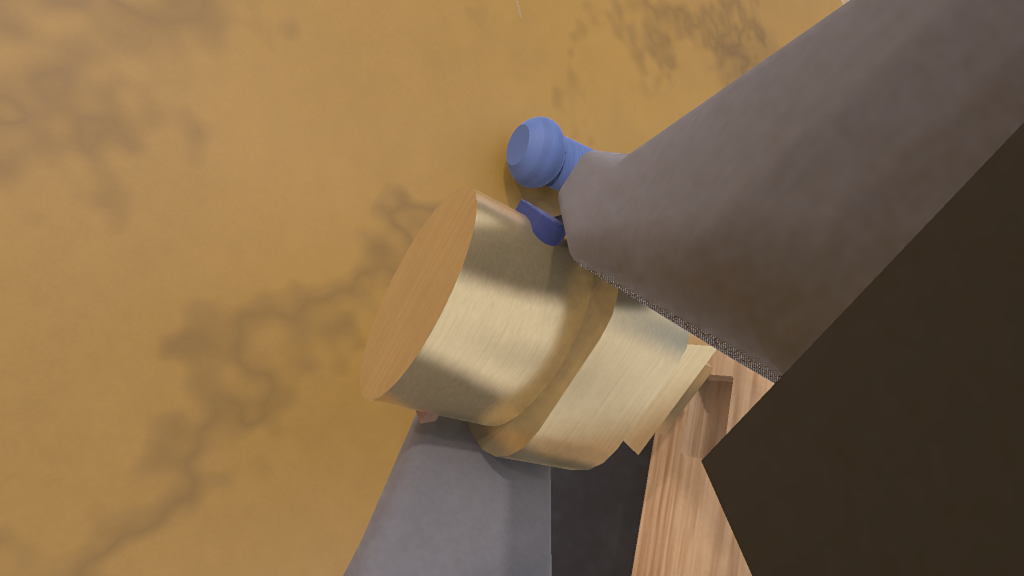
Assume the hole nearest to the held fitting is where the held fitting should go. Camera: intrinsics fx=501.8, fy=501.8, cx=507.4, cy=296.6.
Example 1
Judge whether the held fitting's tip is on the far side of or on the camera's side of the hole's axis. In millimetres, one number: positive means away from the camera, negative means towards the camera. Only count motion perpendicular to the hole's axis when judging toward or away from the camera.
3
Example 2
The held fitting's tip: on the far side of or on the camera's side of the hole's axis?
far side
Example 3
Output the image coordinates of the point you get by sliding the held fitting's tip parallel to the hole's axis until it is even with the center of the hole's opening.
(697, 396)
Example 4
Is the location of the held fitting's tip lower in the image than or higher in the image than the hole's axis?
higher
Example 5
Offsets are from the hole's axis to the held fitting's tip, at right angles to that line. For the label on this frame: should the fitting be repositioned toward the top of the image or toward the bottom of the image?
Bottom
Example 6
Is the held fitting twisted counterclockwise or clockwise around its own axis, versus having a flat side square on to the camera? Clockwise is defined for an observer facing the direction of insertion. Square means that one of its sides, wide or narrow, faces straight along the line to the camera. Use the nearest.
clockwise
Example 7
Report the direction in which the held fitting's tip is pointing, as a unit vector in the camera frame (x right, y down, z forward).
[0.78, 0.31, 0.55]
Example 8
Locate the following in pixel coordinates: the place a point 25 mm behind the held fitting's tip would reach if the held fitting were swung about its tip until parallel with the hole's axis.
(570, 352)
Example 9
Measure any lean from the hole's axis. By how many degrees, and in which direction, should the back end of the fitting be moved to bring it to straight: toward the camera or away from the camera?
2°, away from the camera
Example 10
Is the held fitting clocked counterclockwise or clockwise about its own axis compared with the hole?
clockwise
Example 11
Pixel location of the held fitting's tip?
(675, 388)
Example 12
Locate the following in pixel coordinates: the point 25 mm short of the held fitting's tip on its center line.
(574, 352)
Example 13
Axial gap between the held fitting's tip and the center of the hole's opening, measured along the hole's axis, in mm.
7 mm
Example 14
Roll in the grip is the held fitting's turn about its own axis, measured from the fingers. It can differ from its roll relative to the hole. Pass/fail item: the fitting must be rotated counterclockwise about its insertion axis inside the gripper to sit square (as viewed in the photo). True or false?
False
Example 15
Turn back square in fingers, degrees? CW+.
+6°
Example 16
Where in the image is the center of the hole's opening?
(706, 415)
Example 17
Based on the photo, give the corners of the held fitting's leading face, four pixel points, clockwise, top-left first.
(683, 345), (713, 369), (666, 432), (640, 405)
